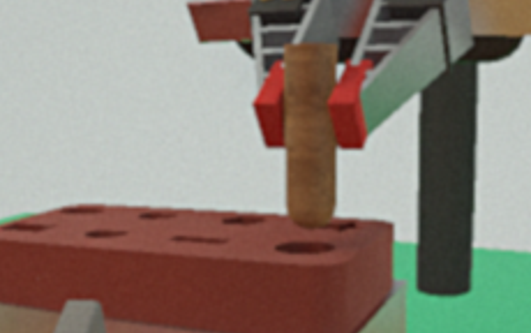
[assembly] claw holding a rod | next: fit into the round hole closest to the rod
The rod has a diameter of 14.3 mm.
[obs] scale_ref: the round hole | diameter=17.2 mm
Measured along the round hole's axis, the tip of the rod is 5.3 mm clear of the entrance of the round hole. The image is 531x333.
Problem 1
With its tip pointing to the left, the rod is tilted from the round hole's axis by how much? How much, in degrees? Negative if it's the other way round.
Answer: 0

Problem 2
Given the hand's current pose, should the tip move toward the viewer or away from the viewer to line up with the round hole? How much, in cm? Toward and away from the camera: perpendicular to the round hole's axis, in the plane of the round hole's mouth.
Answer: Unclear from this view: probably between 0.7 cm toward and 0.6 cm away. I'd look again from closer, or from another side.

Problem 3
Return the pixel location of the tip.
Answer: (311, 228)

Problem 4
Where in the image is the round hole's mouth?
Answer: (304, 247)

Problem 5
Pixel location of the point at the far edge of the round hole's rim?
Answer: (305, 241)

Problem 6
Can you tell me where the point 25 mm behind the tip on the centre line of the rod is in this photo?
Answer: (310, 138)

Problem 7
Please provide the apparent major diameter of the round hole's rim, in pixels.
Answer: 62

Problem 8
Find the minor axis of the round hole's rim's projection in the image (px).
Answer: 14

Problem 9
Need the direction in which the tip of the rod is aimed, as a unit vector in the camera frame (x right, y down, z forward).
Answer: [0.00, 0.99, 0.17]

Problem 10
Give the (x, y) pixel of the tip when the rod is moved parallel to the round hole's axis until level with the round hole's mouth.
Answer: (311, 247)

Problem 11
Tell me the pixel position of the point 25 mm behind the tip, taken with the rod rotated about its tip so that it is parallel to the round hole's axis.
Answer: (310, 138)
